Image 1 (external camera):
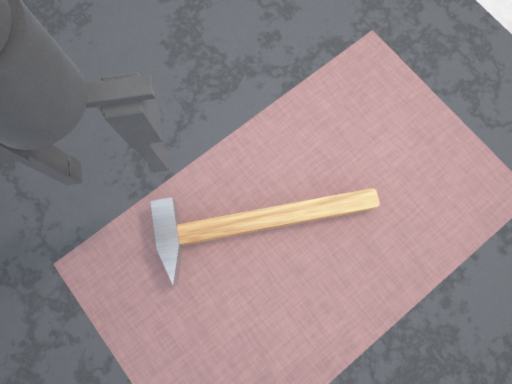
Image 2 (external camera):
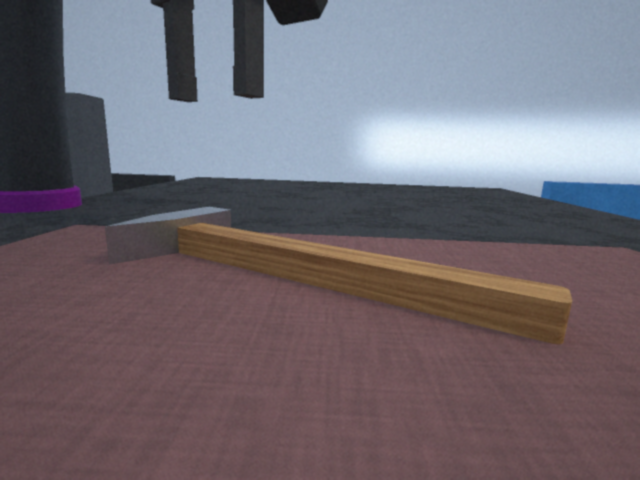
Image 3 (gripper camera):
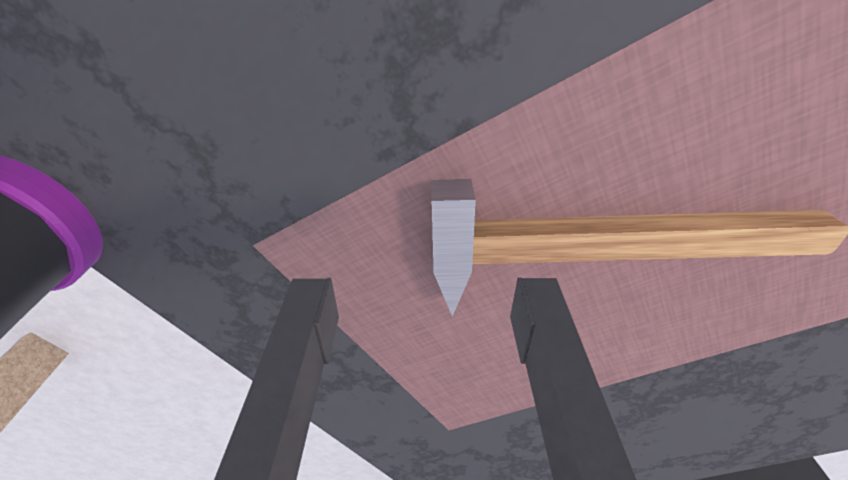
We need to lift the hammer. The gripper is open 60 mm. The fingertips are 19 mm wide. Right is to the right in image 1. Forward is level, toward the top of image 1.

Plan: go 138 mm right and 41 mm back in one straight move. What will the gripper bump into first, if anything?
Nothing
